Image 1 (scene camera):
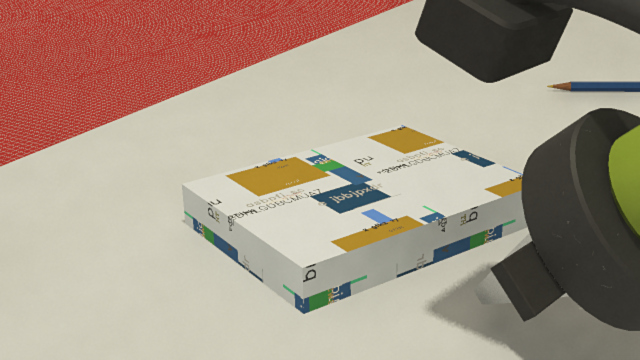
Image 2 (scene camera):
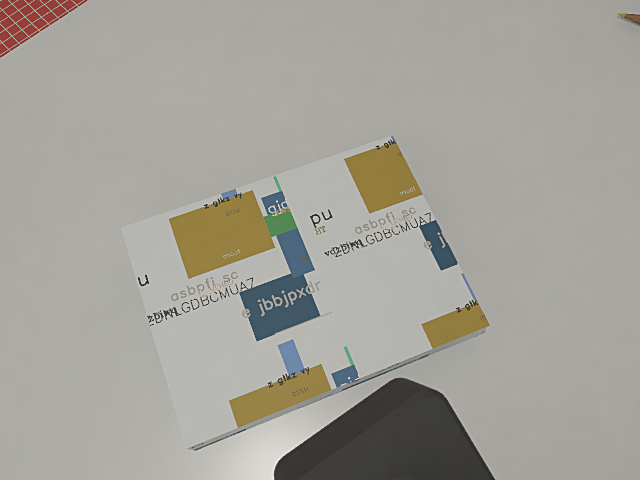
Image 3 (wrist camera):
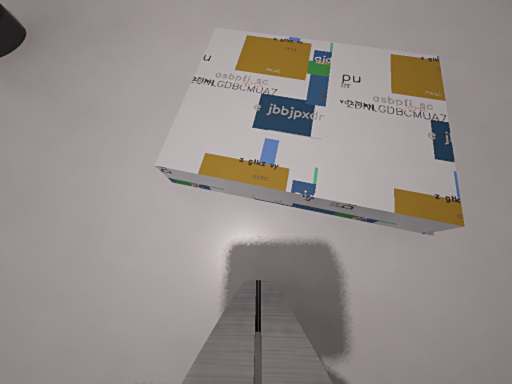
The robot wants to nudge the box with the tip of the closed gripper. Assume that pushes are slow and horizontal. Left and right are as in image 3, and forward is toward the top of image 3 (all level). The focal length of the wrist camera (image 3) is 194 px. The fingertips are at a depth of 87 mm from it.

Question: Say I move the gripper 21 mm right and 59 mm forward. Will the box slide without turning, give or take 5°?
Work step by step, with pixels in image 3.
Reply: The push goes from [258, 284] to [296, 166].
In image 3, it goes mostly up.
The center of mass is at [307, 118].
The push's line passes through the center of mass.
Pushing up, through the center of mass, slides it with almost no turn.
Answer: Yes
